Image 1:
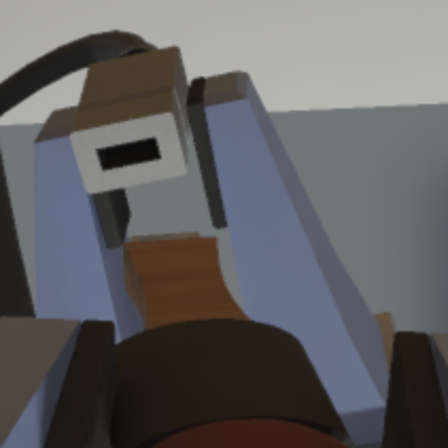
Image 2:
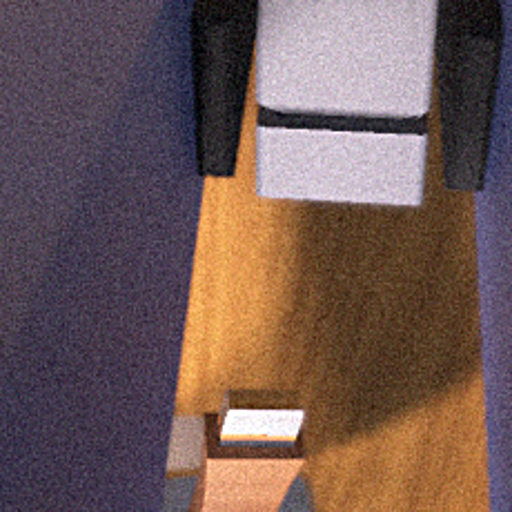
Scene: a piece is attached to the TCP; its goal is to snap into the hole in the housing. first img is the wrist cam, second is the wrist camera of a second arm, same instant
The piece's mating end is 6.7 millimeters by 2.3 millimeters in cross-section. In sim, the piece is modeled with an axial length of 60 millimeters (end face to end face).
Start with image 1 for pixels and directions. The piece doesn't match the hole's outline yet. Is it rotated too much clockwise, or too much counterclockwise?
It's rotated too much clockwise.

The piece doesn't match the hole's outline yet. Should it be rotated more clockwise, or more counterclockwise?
It should be rotated more counterclockwise.

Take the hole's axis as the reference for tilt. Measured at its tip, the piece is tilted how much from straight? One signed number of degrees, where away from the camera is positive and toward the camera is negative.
+10°

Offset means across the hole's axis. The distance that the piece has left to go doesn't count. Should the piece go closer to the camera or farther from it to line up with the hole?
Farther

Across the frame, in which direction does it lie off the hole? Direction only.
right

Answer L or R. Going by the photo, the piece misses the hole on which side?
R

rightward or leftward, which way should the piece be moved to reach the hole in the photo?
leftward

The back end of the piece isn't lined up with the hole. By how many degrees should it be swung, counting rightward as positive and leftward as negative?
-8°
